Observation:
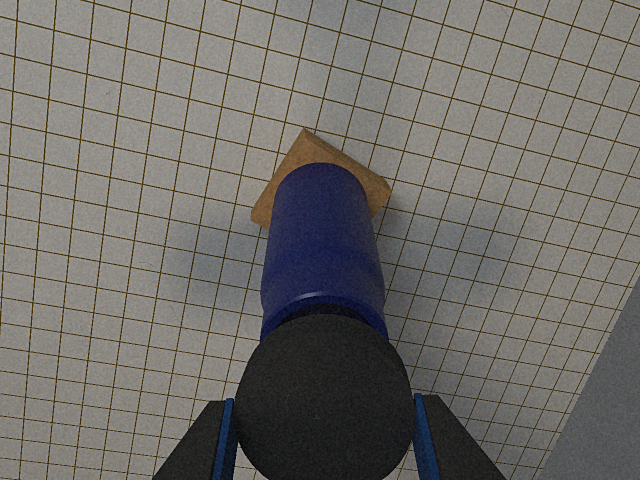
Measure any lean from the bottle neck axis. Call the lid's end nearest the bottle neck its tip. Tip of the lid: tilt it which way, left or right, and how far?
3° to the left
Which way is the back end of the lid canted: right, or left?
It's canted left.
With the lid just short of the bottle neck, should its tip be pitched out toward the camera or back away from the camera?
Out toward the camera
